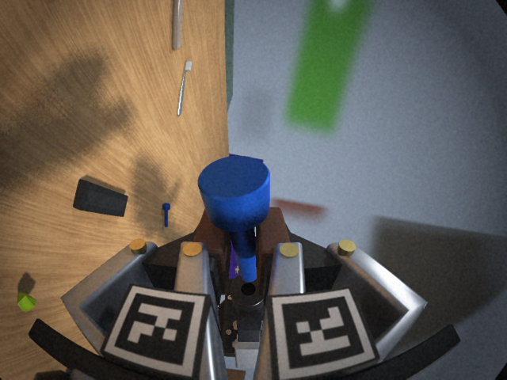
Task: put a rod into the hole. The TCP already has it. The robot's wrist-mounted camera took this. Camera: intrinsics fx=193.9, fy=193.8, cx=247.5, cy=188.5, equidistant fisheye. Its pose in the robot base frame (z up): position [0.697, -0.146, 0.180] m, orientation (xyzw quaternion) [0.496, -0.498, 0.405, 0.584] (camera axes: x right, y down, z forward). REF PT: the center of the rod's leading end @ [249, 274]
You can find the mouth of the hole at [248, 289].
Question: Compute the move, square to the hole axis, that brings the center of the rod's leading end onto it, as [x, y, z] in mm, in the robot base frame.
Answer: [0.7, -1.3, -0.7]
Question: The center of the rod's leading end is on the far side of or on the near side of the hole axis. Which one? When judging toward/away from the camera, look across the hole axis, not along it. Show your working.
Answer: Leading end at [249, 274], hole at [248, 289]
Gap along the axis ≈ 25.1 mm
Pushed straight in, it lands at [249, 291]
Its miss has a component of 2.4 px to the near side
Scale that way ≈ 1.55 px/mm
Offset = 2.4 / 1.55 = 1.5 mm
Answer: Near side
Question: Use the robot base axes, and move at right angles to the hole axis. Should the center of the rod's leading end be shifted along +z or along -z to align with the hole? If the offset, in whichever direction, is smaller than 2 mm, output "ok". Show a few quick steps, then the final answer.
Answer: Move right ≈ -0.5 mm, along [0.17, -0.01, 0.99]
Move to the far side ≈ 1.6 mm, along [0.50, -0.86, -0.10]
z: -0.5 × 0.99 + 1.6 × -0.1 = -0.7 mm
Answer: ok
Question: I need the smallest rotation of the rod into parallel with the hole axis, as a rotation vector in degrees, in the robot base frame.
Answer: [2, -4, -1]
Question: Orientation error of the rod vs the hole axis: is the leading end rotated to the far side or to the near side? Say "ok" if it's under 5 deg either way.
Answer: ok
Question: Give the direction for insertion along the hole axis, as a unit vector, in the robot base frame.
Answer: [-0.85, -0.51, 0.14]
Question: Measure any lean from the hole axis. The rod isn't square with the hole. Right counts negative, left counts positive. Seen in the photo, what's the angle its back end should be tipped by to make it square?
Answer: -4°
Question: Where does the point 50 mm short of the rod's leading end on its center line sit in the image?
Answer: [237, 199]
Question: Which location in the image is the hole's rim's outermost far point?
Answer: [248, 282]
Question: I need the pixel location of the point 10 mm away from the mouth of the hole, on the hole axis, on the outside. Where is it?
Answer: [248, 283]
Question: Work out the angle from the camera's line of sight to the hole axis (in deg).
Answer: 20 deg
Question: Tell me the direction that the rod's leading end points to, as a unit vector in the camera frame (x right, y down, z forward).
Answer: [0.07, 0.75, 0.65]
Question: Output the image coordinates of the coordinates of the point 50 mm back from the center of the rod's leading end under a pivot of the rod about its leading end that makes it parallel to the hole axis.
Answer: [250, 199]
